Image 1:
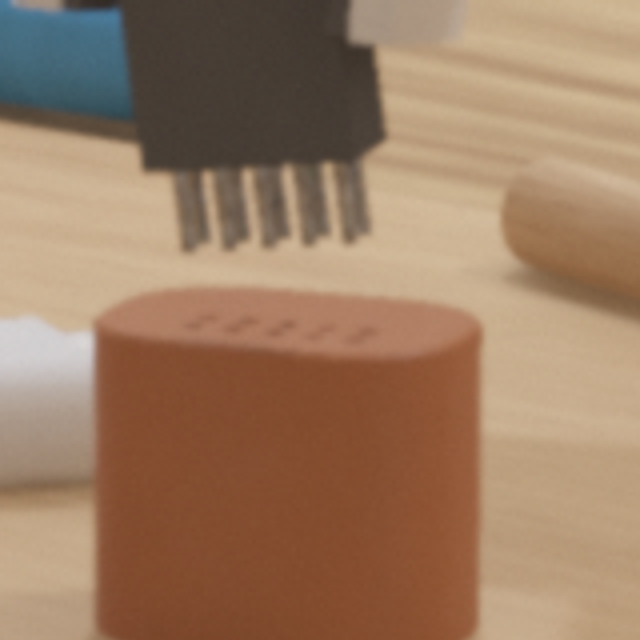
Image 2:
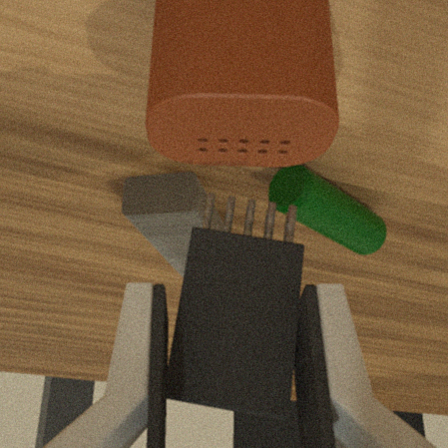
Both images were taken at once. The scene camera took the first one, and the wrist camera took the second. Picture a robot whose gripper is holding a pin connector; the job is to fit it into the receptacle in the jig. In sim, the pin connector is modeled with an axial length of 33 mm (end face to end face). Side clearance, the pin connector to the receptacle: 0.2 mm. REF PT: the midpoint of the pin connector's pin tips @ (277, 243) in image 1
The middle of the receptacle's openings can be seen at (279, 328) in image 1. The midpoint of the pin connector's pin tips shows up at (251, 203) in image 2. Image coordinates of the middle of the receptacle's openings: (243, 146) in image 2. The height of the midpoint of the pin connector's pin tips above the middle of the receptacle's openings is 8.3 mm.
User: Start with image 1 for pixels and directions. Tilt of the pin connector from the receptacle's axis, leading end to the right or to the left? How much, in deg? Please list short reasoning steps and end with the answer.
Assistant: Leading end at (277, 243)
10 mm back along its center line: (260, 122)
If it were straight, that would be at (277, 121)
The difference has a component of 16.6 px to the left
At about 12.39 px/mm, that's 16.6 / 12.39 = 1.3 mm
Its rear end leans asin(1.3 / 10) = 7° that way, so its leading end points to the right
Answer: Right, 7°
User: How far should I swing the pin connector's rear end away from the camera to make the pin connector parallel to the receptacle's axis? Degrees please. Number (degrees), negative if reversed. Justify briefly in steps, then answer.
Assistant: If it were straight, the pin connector would be seen about 79° from end-on
It's seen about 80° from end-on
Its rear end leans 80 - 79 = 1° further from the camera, so its leading end points nearer to the camera
Answer: -1
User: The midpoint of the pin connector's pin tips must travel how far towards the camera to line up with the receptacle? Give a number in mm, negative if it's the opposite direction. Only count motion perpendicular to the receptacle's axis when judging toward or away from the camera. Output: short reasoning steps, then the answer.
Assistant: Image 1: leading end at (277, 243), receptacle at (279, 328)
Image 2: leading end at (251, 203), receptacle at (243, 146)
Let g be the gap along the axis, d the offset away from image 1's camera, and s the offset to the right in image 1
s ≈ -0.2 mm
In image 1 it looks 6.9 mm out along the axis: 0.98 g + 0.21 d = 6.9
In image 2 it looks 10.0 mm out along the axis: 0.88 g - 0.45 d - 0.13 s = 10.0
Solving: g = 8.3 mm, d = -5.9 mm
Answer: -5.9
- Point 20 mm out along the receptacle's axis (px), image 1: (279, 87)
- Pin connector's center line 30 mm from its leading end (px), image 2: (227, 385)
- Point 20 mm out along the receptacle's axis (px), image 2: (243, 259)
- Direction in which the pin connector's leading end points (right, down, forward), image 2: [0.17, -0.89, 0.43]
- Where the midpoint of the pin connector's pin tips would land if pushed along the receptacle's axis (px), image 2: (250, 161)
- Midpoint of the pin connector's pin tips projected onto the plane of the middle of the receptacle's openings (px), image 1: (277, 343)
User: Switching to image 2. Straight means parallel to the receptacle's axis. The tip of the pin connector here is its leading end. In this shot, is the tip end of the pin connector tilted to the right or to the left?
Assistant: It's tilted to the right.
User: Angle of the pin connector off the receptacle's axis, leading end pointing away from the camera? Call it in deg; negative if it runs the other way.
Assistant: -1
